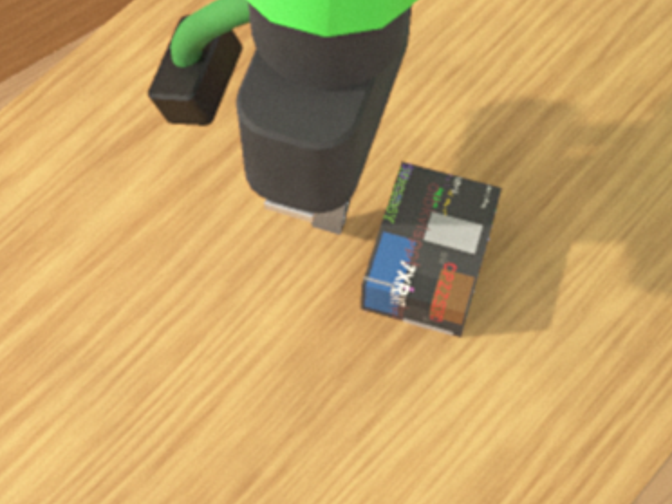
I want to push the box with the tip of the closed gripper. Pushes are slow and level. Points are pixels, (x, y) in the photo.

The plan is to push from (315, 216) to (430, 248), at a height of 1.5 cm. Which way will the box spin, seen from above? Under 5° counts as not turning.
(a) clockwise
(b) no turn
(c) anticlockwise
b
